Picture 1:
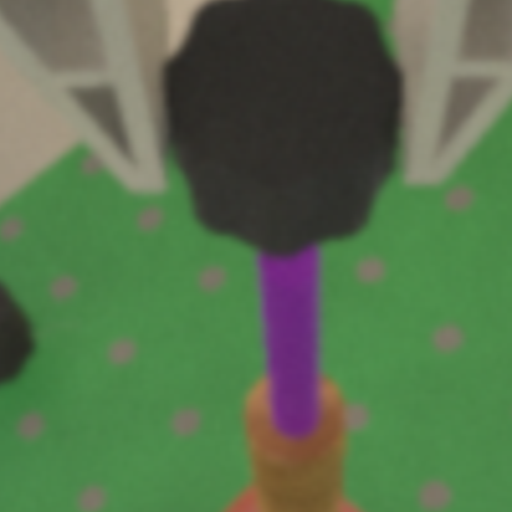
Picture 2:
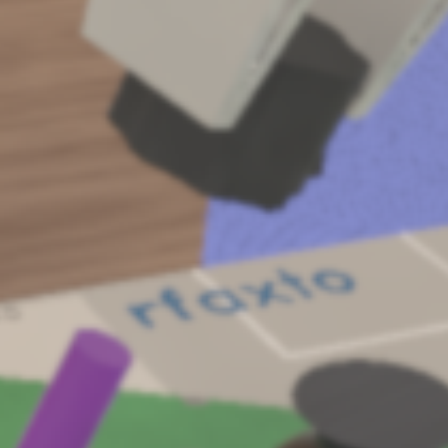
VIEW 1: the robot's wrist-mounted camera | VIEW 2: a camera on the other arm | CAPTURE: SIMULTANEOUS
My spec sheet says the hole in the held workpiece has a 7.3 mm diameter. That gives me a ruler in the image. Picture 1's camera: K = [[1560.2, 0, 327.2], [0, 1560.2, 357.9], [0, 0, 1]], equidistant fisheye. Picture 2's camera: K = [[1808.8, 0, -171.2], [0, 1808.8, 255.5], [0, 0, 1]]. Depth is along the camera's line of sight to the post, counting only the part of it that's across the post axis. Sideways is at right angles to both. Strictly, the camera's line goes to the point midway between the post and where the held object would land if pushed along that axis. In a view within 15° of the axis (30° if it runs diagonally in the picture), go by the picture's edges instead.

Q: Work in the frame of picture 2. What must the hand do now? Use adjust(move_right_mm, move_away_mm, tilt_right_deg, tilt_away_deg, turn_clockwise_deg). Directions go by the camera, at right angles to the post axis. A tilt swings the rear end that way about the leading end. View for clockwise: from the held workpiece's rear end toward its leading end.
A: adjust(0.1, 0.0, 0, 0, 0)
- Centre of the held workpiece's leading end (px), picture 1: (284, 158)
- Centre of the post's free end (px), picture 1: (288, 258)
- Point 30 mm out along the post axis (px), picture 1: (283, 130)
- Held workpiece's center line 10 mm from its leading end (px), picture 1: (283, 107)
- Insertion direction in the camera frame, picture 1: [-0.01, 0.33, 0.94]
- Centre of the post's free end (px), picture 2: (103, 347)
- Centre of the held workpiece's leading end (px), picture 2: (201, 155)
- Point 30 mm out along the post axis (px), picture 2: (227, 106)
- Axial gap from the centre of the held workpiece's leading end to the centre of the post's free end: 24.2 mm
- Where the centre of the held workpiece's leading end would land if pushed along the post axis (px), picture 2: (103, 347)
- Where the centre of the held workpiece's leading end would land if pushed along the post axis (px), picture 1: (288, 258)
